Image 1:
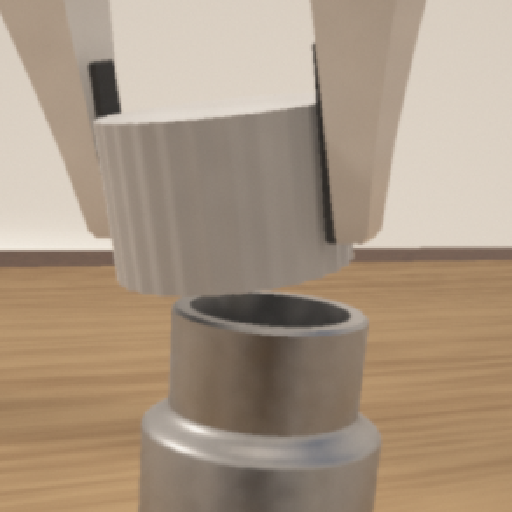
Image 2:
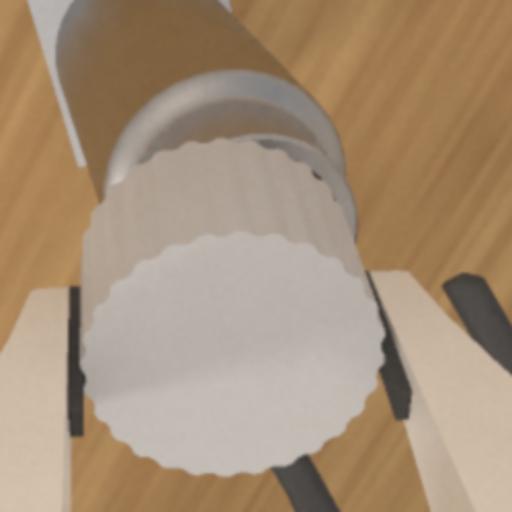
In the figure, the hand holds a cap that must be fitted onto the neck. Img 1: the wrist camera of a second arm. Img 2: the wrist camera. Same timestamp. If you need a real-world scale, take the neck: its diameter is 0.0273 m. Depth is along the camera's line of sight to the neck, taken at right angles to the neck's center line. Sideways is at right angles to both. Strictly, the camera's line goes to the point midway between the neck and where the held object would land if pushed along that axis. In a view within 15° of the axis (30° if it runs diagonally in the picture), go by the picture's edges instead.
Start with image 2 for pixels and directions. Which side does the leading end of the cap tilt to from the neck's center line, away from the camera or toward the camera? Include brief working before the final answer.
Leading end at (215, 259)
20 mm back along its center line: (232, 357)
If it were straight, that would be at (253, 334)
The difference has a component of 11.4 px away from the camera
At about 7.97 px/mm, that's 11.4 / 7.97 = 1.4 mm
Its back end leans asin(1.4 / 20) = 4° that way, so its leading end points toward the camera
So: toward
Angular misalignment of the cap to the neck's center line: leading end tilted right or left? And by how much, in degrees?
right, 9 deg
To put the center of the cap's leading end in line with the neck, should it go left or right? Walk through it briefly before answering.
Leading end at (215, 259), neck at (255, 238)
Gap along the axis ≈ 5.0 mm
Pushed straight on, it lands at (207, 243)
Its miss has a component of 44.6 px left
Scale that way ≈ 7.96 px/mm
Offset = 44.6 / 7.96 = 5.6 mm
So: right
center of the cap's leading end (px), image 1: (235, 266)
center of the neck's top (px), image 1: (270, 308)
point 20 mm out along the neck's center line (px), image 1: (282, 157)
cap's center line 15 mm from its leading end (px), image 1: (223, 153)
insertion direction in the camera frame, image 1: [-0.07, 0.93, 0.36]
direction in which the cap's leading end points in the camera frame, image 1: [0.10, 0.91, 0.41]
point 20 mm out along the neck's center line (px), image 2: (297, 307)
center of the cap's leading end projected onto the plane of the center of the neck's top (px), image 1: (233, 301)
